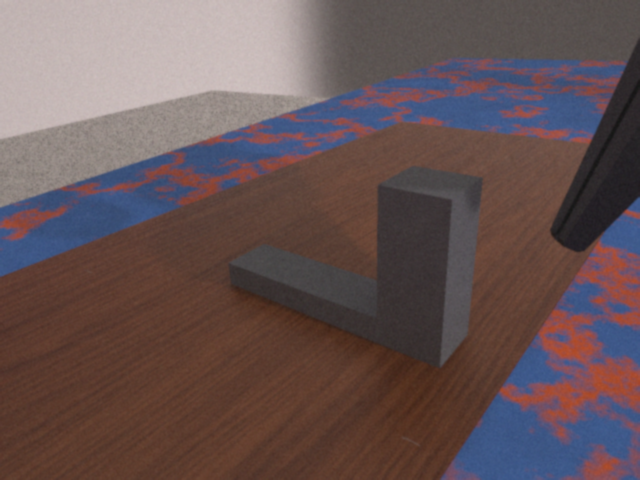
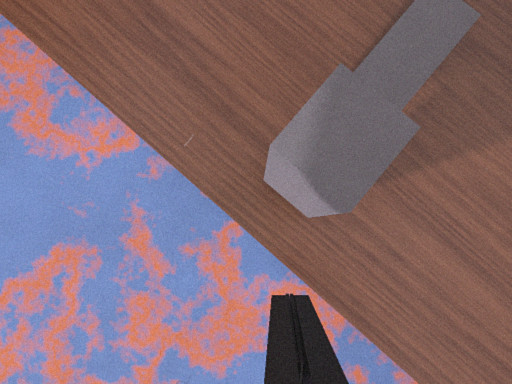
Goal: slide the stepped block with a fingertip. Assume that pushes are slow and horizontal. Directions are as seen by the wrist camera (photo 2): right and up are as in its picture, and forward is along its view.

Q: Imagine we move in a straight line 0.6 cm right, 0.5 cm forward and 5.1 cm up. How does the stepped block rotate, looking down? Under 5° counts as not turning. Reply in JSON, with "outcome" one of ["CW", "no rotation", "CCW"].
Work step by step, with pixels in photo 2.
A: The push goes from [288, 303] to [306, 132].
In photo 2, it goes mostly up.
The center of mass is at [348, 126]. Projected to the push's height, it's at [367, 106].
The push's line passes left of the center of mass.
Pushing up, left of the center of mass, turns it clockwise.
Answer: {"outcome": "CW"}

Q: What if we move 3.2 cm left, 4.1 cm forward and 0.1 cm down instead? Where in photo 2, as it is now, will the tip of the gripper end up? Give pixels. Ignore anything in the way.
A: [202, 273]

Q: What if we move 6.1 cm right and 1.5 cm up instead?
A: [495, 253]

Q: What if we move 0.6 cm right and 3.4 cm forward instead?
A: [296, 275]
